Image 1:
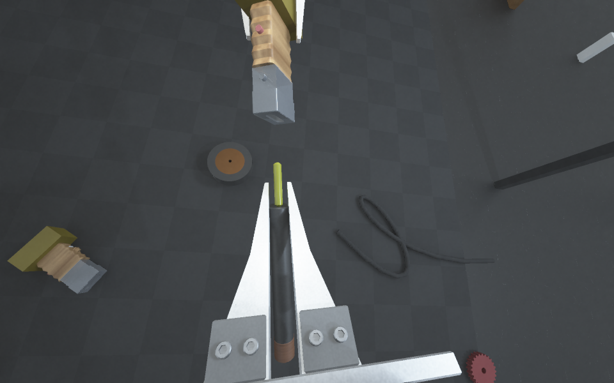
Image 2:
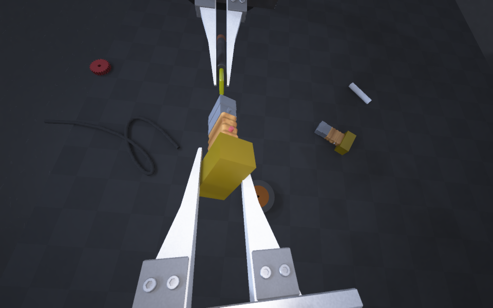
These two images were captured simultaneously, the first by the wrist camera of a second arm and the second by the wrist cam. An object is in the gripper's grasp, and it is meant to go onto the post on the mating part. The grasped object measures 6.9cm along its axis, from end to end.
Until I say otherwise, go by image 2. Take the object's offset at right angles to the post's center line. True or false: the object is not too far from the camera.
False
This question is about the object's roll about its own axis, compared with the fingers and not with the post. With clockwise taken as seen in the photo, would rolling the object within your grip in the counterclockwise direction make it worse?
No
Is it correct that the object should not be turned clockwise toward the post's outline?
Yes
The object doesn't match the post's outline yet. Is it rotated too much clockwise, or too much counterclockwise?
It's rotated too much clockwise.
